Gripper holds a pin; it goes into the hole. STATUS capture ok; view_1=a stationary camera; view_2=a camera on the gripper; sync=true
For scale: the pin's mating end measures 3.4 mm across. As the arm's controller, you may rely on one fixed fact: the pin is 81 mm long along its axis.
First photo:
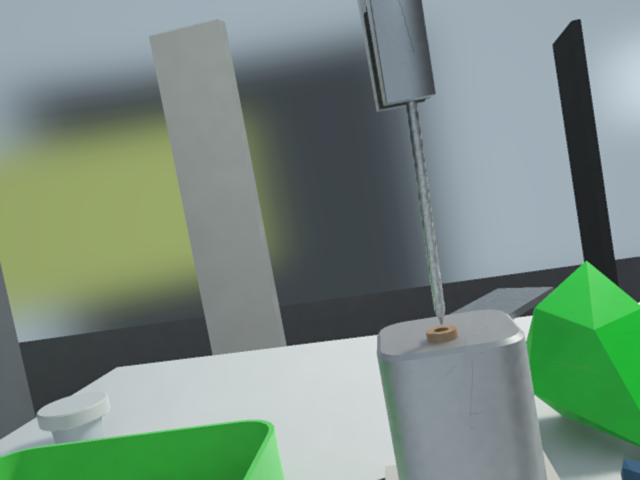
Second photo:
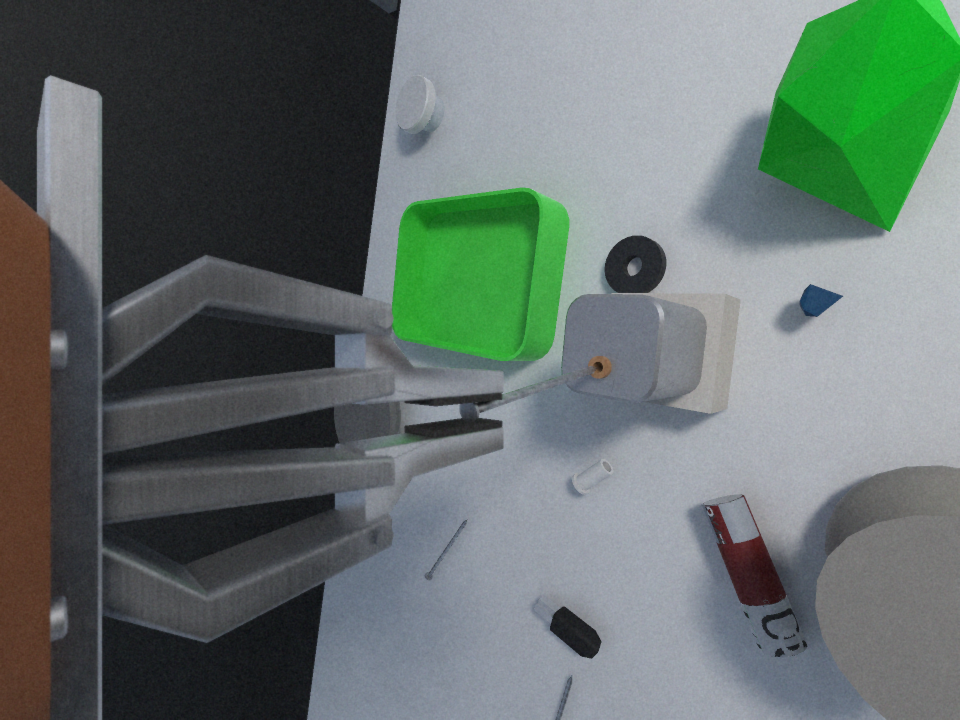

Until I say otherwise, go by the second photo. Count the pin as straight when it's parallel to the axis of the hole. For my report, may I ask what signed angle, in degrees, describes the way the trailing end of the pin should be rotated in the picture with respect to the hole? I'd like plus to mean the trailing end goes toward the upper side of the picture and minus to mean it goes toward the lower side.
+9°

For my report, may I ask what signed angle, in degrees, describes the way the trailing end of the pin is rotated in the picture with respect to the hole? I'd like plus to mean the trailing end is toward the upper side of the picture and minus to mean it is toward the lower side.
-9°

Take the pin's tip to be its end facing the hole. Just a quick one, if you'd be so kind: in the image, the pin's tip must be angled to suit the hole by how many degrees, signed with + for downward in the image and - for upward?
+9°
